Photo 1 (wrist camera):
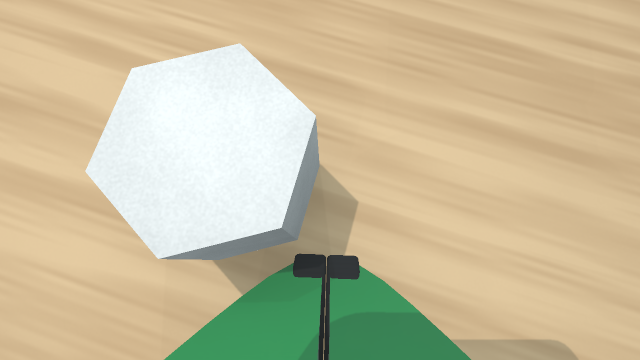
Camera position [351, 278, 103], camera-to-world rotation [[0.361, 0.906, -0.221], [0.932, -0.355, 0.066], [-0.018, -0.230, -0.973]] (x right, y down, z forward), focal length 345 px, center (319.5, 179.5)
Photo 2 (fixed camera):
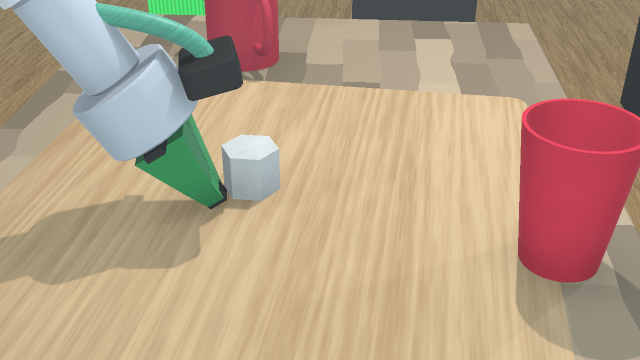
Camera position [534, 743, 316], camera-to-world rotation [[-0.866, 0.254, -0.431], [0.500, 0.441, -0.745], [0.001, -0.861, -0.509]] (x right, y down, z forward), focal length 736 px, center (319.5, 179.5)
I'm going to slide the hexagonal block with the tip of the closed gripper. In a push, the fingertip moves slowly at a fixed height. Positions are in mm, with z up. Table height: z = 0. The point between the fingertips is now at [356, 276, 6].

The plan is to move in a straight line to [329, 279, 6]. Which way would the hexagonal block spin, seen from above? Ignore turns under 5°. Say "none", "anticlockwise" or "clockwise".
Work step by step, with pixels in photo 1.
The push goes from [325, 280] to [303, 185].
In photo 1, it goes mostly up.
The center of mass is at [228, 167]. Projected to the push's height, it's at [240, 179].
The push's line passes right of the center of mass.
Pushing up, right of the center of mass, turns it counterclockwise.
Answer: anticlockwise

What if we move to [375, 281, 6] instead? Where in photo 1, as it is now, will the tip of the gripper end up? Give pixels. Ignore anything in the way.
[371, 342]
